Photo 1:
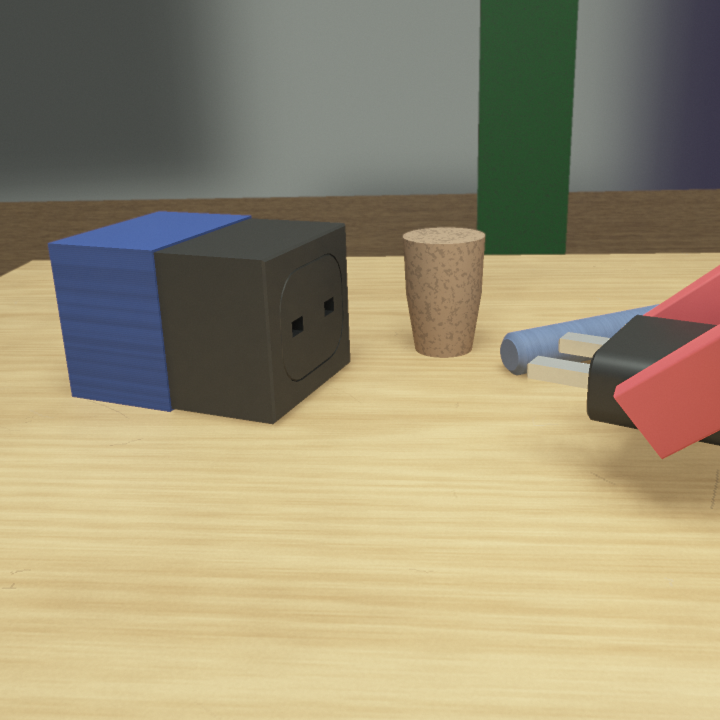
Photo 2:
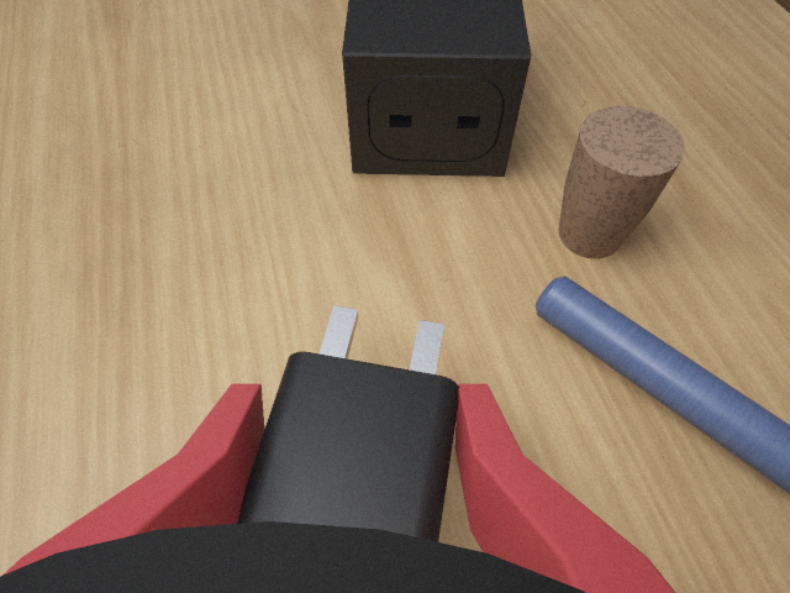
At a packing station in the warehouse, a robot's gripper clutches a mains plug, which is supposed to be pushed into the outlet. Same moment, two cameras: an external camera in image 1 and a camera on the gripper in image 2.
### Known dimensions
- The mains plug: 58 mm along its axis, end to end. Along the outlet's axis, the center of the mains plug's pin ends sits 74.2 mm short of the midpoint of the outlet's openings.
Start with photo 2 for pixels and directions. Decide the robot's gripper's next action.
Swing the mains plug's rear end 10 degrees right, pivoting on its tip. Shift the mains plug 1.24 cm right. Then push it straight in.
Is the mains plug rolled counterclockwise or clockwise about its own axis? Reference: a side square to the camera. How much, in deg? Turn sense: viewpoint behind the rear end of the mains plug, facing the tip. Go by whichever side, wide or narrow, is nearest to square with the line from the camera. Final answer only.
7 degrees counterclockwise
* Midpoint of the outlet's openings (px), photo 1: [313, 316]
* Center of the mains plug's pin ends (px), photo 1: [547, 353]
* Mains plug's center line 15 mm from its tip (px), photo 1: [603, 362]
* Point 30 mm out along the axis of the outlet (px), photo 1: [405, 325]
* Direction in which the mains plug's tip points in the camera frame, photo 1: [-0.84, -0.16, 0.52]
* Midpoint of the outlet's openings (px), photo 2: [434, 121]
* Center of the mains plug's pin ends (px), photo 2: [388, 317]
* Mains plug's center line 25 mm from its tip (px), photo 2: [367, 408]
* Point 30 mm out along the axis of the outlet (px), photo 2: [435, 190]
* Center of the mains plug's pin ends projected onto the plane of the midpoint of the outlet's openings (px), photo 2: [396, 121]
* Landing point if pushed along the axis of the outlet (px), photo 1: [295, 327]
